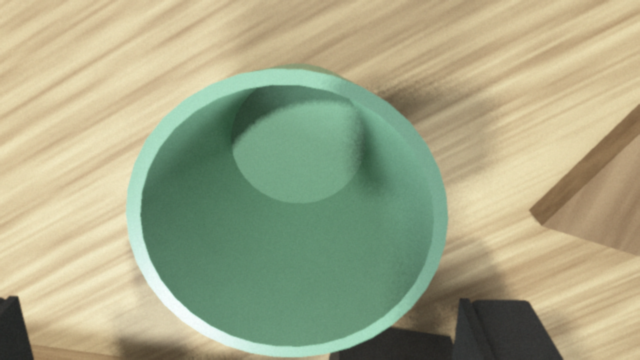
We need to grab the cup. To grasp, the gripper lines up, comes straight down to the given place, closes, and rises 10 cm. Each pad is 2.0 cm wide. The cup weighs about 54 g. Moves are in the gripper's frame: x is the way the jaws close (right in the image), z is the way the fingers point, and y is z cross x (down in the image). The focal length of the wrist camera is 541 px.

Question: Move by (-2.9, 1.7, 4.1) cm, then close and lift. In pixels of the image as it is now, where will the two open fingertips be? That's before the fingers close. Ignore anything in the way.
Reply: (13, 288) and (323, 290)

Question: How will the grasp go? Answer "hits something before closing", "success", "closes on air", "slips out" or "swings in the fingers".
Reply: hits something before closing

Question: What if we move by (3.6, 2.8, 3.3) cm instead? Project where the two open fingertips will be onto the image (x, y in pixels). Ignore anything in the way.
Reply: (224, 338) and (541, 340)

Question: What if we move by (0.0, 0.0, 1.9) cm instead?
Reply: (66, 284) and (437, 286)

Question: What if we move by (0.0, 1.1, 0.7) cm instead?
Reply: (52, 353) and (443, 356)

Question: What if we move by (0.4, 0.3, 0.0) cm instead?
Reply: (48, 343) and (469, 345)
